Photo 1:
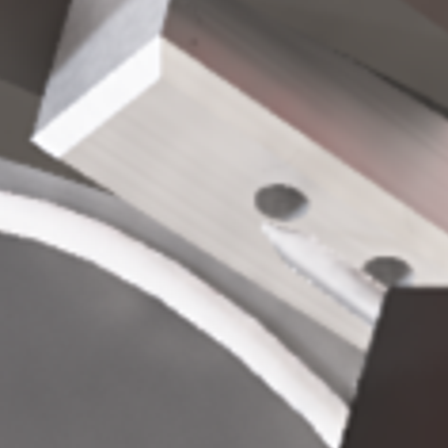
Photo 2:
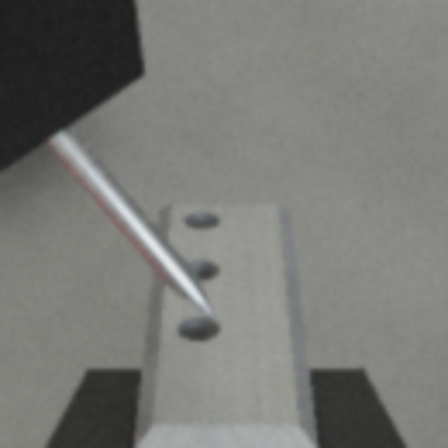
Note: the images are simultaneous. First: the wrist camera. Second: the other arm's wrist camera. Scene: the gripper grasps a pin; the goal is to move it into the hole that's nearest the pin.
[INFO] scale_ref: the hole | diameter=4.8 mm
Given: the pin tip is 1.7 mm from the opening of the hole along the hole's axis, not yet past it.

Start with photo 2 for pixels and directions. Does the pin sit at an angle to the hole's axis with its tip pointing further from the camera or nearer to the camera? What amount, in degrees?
nearer, 27 degrees

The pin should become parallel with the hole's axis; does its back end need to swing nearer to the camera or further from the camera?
nearer

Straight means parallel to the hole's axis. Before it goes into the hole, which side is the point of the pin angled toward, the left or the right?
It's angled toward the right.

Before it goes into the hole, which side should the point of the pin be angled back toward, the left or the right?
It should be angled back toward the left.
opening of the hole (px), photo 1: [281, 203]
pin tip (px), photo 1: [264, 225]
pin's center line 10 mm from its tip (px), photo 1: [335, 277]
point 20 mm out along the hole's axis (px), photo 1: [250, 398]
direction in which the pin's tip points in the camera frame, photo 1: [-0.70, -0.45, 0.55]
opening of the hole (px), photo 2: [198, 328]
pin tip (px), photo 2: [213, 317]
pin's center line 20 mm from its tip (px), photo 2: [95, 177]
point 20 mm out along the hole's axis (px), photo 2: [196, 165]
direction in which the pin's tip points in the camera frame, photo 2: [0.65, 0.76, 0.01]
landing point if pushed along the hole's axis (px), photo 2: [213, 330]
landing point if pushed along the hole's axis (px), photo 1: [266, 210]
